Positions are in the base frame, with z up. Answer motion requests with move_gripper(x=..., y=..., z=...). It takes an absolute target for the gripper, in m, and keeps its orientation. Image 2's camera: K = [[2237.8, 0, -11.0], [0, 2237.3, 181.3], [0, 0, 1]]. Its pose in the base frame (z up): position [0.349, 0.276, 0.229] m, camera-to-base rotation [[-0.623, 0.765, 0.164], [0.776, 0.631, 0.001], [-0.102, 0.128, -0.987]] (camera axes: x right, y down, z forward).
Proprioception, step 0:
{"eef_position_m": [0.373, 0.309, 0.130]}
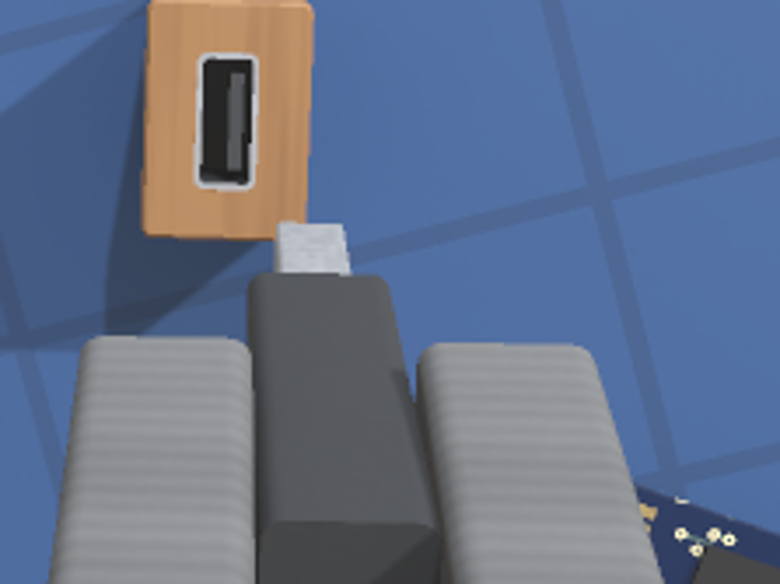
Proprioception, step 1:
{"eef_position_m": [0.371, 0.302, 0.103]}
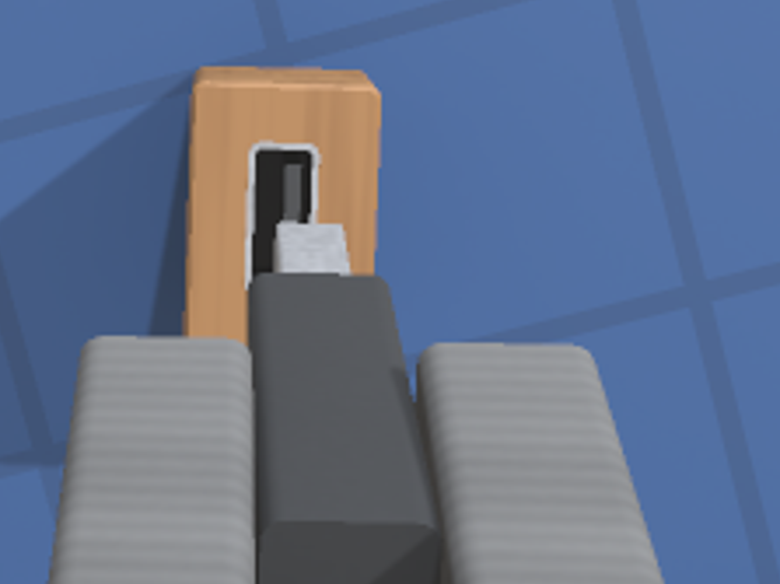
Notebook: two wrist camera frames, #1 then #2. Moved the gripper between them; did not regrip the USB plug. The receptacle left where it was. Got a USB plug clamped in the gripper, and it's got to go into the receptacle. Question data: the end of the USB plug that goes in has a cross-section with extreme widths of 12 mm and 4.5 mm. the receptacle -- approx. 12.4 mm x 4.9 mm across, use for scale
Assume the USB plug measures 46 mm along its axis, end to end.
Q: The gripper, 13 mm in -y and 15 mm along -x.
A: move_gripper(x=0.356, y=0.289, z=0.103)
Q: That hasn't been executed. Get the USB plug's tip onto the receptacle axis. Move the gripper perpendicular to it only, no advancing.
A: move_gripper(x=0.372, y=0.302, z=0.103)
